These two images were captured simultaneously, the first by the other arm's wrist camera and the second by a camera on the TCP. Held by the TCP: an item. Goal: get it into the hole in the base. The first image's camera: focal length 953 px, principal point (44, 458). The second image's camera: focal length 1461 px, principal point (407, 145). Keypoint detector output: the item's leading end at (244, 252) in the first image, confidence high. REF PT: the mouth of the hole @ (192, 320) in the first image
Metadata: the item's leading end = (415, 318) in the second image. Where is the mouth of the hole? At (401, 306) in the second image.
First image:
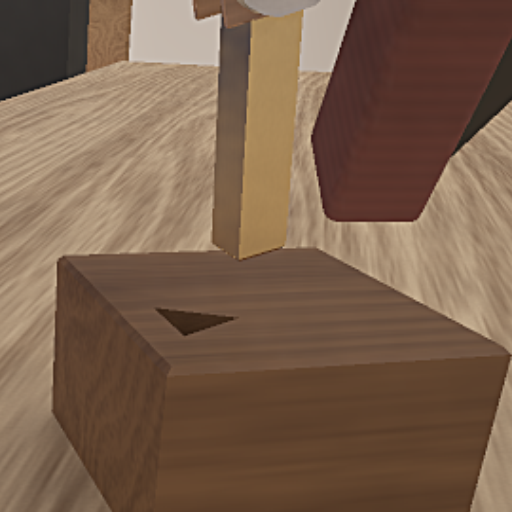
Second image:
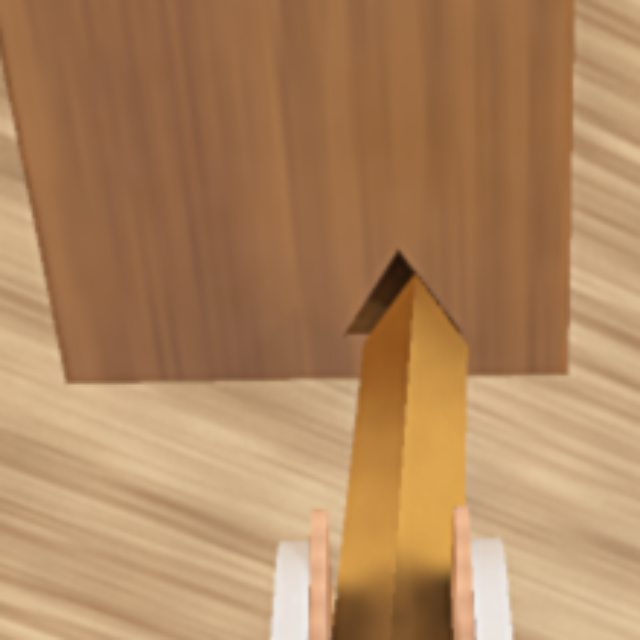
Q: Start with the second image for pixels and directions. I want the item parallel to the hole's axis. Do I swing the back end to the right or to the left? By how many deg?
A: 1° right
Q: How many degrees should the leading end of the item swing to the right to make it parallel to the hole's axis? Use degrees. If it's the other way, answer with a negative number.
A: -1
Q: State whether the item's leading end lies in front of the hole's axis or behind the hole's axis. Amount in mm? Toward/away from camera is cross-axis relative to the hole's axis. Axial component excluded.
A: 5.4 mm in front
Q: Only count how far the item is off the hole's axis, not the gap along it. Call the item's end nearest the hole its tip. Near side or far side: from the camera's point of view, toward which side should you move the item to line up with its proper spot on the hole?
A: Far side
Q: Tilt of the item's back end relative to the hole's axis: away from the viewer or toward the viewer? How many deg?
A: 4° away
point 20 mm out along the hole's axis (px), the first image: (209, 161)
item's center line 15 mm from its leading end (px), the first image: (252, 126)
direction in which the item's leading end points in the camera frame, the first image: [0.03, 0.90, 0.44]
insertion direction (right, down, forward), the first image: [-0.03, 0.89, 0.45]
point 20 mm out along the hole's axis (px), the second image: (395, 447)
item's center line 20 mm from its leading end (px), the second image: (404, 486)
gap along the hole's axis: 9.2 mm
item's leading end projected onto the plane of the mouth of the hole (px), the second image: (417, 259)
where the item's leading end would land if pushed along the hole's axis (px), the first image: (235, 322)
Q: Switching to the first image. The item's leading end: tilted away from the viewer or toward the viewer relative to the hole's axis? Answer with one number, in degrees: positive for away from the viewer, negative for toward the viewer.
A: 0
